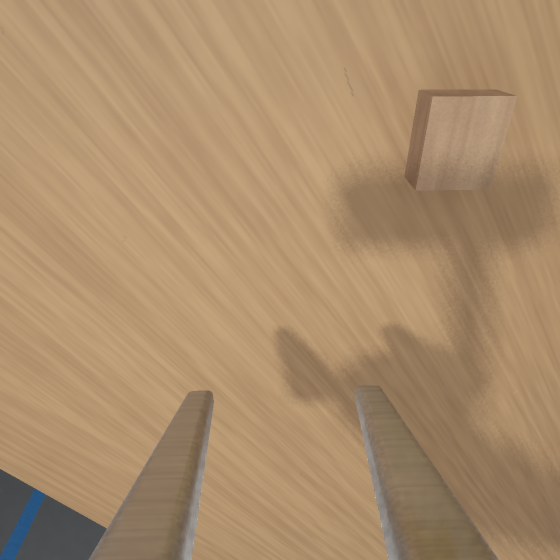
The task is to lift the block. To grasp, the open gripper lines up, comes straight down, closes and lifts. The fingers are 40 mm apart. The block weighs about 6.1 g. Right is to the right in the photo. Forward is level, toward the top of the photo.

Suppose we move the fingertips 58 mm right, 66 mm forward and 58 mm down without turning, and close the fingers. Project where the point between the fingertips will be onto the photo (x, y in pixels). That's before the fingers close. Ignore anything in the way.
(463, 106)

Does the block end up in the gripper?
Yes

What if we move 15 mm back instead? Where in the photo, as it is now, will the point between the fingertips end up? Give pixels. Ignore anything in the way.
(284, 430)

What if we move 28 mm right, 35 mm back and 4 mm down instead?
(366, 457)
